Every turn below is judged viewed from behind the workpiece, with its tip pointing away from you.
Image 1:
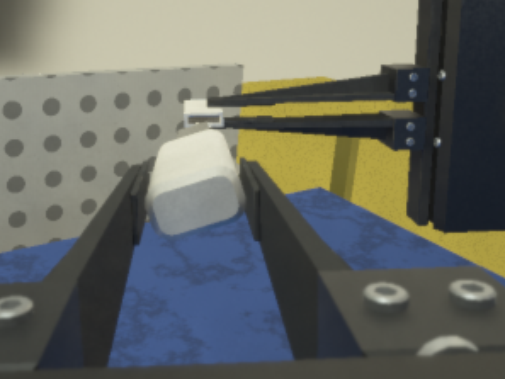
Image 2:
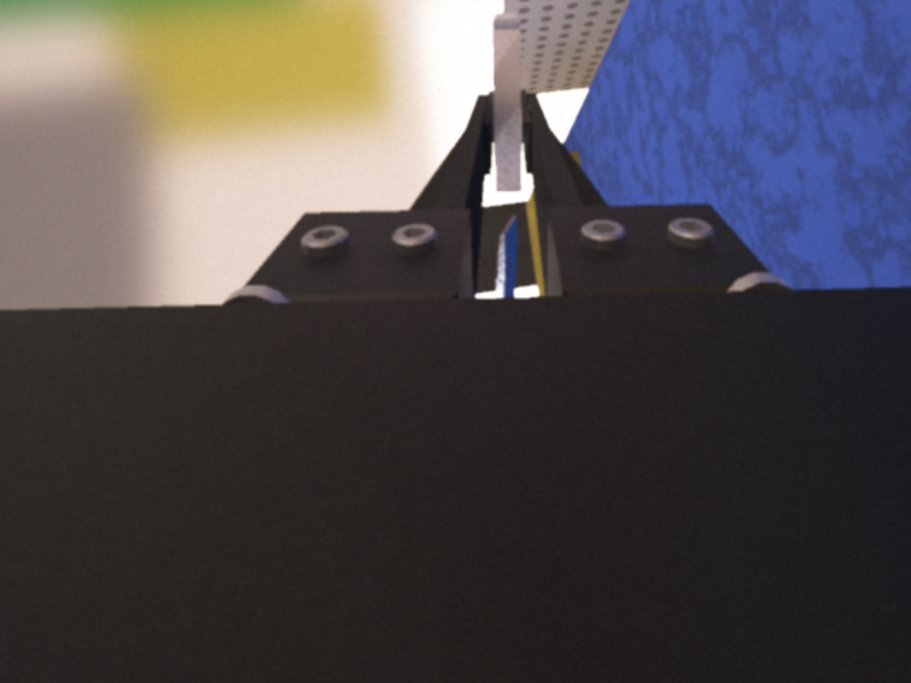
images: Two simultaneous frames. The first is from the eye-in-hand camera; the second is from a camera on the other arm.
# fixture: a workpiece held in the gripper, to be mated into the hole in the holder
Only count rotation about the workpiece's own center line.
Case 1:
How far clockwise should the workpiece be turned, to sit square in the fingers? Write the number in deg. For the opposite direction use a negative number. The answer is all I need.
16
